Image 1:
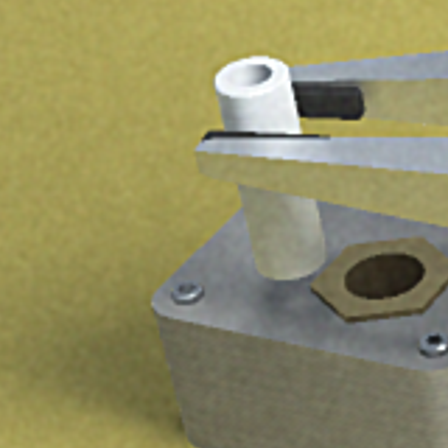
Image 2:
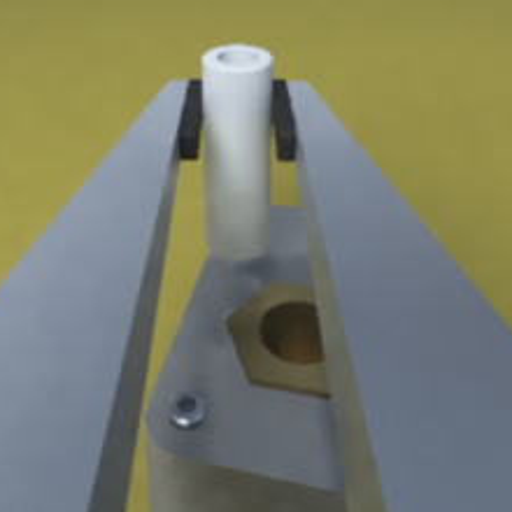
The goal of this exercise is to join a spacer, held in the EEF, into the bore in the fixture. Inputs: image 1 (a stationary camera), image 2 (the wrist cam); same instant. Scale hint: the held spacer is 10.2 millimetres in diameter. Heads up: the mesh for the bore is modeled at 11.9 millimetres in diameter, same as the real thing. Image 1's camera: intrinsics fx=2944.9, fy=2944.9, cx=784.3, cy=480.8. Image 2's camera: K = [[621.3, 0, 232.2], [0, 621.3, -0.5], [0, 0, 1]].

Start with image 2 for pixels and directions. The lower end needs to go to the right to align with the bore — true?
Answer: yes
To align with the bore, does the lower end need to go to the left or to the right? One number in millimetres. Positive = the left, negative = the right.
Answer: -10
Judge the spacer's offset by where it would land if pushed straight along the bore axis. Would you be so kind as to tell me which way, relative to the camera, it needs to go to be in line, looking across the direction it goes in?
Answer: Toward the camera
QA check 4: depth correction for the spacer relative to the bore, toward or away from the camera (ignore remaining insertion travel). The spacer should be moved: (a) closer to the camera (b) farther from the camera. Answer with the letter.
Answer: a
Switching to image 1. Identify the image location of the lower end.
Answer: (291, 259)
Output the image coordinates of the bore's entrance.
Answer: (384, 275)
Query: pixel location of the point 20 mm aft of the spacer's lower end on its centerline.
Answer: (265, 139)
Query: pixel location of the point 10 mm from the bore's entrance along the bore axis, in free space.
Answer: (372, 218)
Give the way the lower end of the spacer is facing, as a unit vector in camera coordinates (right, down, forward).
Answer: [0.08, 0.78, 0.62]
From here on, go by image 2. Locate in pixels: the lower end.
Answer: (237, 238)
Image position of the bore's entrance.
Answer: (299, 330)
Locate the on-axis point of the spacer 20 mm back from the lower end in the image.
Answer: (237, 121)
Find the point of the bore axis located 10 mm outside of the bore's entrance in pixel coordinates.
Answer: (301, 272)
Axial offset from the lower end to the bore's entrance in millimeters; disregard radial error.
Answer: 8 mm
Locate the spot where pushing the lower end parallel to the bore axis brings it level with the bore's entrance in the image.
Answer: (237, 284)
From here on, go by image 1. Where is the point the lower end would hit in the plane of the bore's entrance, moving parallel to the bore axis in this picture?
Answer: (302, 308)
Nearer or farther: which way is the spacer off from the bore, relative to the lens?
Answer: Nearer
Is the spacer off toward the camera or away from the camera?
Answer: toward the camera
